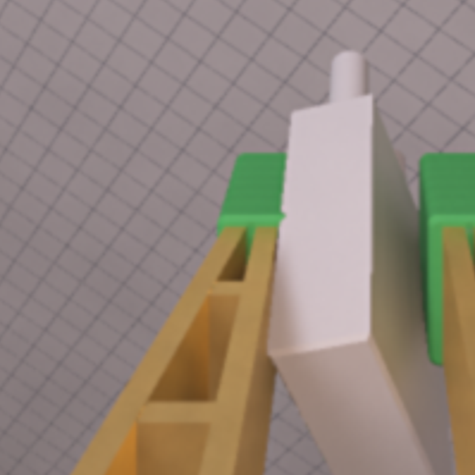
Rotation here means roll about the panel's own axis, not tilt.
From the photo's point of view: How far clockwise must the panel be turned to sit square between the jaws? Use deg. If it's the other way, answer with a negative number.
17
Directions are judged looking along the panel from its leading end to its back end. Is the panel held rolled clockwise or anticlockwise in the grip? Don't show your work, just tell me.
clockwise
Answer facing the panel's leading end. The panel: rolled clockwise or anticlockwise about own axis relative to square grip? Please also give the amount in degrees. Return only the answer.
17° clockwise
